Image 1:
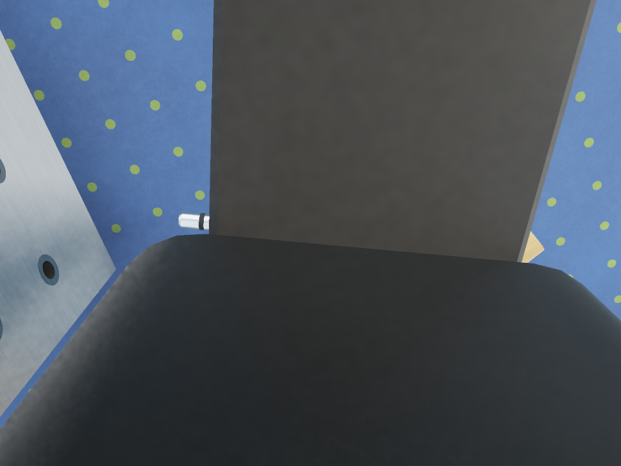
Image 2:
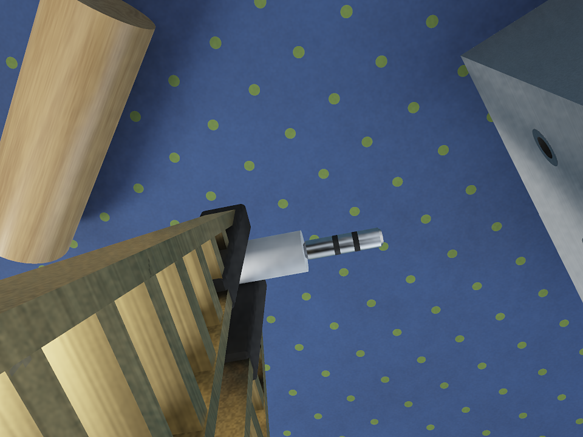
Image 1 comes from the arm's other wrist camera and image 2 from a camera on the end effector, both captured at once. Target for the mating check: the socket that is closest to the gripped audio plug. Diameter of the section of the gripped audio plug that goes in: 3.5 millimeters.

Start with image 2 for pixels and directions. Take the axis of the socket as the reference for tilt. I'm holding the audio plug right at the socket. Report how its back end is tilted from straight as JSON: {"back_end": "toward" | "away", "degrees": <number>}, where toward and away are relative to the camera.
{"back_end": "toward", "degrees": 12}

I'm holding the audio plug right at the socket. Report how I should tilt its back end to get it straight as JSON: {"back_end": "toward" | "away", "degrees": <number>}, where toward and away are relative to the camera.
{"back_end": "away", "degrees": 12}

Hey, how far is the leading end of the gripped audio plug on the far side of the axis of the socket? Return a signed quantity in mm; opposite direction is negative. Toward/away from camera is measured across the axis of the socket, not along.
+3

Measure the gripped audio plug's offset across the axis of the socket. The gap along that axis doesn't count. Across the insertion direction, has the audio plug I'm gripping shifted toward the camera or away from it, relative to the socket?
It has shifted away from the camera.

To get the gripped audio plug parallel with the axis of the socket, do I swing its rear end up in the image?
no

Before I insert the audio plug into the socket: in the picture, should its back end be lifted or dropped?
Dropped

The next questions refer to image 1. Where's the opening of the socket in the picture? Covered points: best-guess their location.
x=48, y=269

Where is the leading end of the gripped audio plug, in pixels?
x=180, y=219

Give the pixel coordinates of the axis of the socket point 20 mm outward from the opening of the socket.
x=139, y=243

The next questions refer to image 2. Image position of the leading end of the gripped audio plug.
x=382, y=236

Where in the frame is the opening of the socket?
x=545, y=147

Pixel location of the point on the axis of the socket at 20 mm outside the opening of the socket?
x=427, y=212

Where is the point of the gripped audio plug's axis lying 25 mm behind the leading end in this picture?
x=245, y=261

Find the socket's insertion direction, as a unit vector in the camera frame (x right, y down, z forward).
[0.83, -0.49, -0.26]

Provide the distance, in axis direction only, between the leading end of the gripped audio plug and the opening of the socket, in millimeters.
29 mm

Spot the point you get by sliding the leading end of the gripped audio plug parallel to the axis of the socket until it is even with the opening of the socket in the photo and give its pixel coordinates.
x=540, y=150

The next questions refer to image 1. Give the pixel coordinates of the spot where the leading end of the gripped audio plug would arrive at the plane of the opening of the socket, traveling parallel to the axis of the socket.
x=51, y=257
